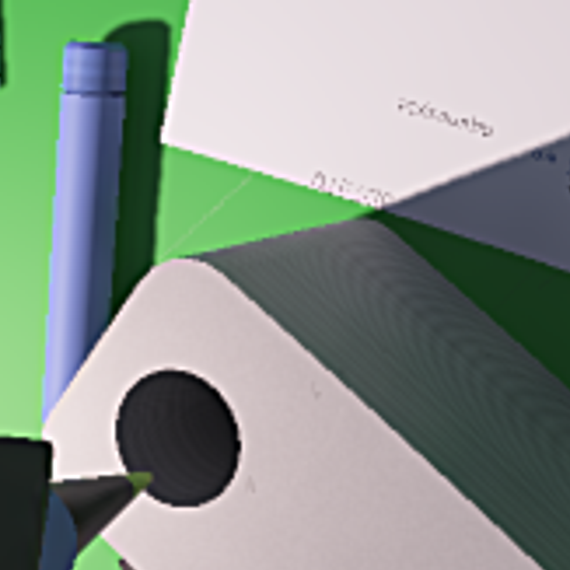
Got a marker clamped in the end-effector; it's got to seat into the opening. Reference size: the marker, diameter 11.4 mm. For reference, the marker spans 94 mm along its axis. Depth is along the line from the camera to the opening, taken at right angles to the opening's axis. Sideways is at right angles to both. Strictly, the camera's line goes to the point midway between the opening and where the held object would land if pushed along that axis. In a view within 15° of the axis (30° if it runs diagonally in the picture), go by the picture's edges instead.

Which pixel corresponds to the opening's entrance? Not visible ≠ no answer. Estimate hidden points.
(176, 439)
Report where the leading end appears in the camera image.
(148, 477)
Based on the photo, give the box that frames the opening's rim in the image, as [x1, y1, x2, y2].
[115, 369, 240, 507]
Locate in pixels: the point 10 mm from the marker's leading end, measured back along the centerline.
(99, 500)
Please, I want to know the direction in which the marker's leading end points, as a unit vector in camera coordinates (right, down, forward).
[0.50, -0.22, 0.84]
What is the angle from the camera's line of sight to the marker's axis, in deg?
33°
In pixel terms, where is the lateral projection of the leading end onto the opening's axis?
(17, 511)
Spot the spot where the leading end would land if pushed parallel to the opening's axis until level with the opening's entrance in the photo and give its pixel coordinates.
(292, 406)
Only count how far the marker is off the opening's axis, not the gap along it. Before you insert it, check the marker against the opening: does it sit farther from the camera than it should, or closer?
Closer
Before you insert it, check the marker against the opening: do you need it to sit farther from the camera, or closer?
Farther
